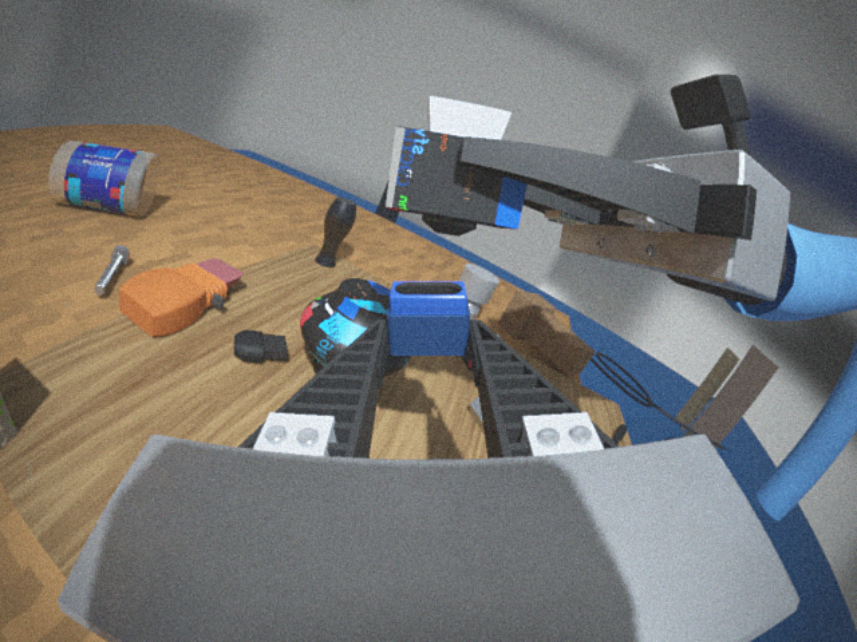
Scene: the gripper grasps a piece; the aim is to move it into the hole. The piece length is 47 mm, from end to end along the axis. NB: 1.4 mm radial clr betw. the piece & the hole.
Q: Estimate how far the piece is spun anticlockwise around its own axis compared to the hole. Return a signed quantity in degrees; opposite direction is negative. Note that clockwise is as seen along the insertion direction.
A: 1
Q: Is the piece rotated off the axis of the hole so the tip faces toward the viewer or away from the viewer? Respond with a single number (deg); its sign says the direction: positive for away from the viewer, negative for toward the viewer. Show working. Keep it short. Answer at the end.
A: If it were straight, the piece would be seen about 73° from end-on
It's seen about 90° from end-on
Its tail end leans 90 - 73 = 17° away from the viewer, so its tip points toward the viewer
So: -17
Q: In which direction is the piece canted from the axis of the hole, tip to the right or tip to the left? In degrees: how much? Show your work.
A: Tip at (447, 234)
30 mm back along its center line: (460, 153)
If it were straight, that would be at (448, 150)
The difference has a component of 13.0 px to the right
At about 2.9 px/mm, that's 13.0 / 2.9 = 4.5 mm
Its tail end leans asin(4.5 / 30) = 9° that way, so its tip points to the left
So: 9° left
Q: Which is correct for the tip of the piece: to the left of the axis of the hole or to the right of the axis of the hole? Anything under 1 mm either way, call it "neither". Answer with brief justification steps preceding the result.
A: Tip at (447, 234), hole at (428, 288)
Gap along the axis ≈ 18.4 mm
Pushed straight in, it lands at (446, 281)
Its miss has a component of 17.8 px to the right
Scale that way ≈ 2.71 px/mm
Offset = 17.8 / 2.71 = 6.6 mm
So: Right
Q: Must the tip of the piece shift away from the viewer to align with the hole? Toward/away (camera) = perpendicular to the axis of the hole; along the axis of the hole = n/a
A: No
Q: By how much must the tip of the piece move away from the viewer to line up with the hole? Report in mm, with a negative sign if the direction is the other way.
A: -6.3
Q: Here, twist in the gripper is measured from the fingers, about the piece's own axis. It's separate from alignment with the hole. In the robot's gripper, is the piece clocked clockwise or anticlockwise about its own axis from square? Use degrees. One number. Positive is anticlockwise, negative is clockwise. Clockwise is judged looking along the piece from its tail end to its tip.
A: -8
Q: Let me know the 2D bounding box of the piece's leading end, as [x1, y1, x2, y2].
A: [436, 232, 458, 236]
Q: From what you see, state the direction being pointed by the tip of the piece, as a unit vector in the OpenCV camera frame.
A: [-0.16, 0.96, 0.23]
